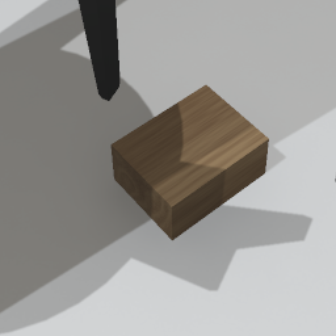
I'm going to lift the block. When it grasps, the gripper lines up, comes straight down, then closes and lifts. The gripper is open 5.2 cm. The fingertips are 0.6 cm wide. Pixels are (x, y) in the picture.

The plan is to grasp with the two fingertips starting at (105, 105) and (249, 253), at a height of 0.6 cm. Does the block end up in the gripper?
Yes
